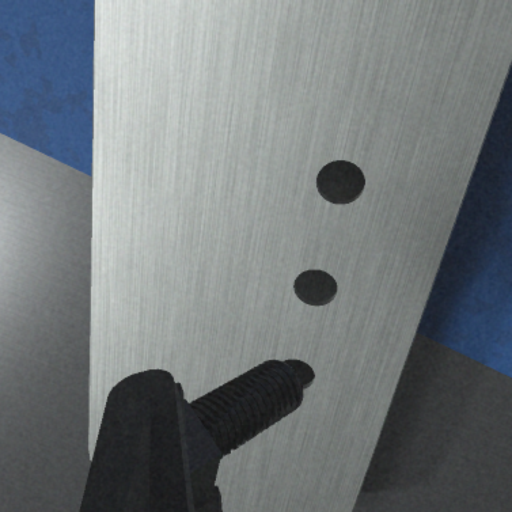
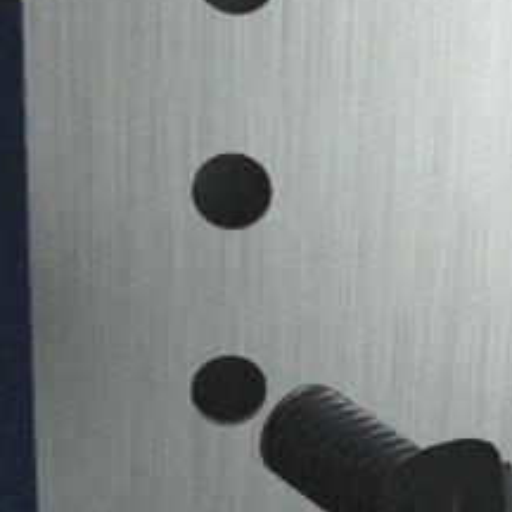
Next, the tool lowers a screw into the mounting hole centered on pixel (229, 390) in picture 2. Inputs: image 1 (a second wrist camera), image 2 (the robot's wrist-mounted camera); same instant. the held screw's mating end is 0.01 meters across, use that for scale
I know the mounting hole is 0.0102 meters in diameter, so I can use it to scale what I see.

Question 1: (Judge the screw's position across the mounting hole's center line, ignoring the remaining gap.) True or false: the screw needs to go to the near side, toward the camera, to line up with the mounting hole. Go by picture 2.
False

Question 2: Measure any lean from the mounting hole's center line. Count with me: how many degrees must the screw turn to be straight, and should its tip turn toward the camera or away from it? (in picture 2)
16.0 degrees, away from the camera.

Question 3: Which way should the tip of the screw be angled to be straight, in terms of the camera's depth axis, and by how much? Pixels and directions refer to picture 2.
Away from the camera, 16.0°

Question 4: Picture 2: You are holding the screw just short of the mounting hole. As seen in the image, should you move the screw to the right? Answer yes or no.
No

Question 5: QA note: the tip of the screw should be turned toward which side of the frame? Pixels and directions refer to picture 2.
Right

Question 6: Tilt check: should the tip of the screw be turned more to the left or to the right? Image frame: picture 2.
right

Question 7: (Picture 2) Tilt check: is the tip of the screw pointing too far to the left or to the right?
left
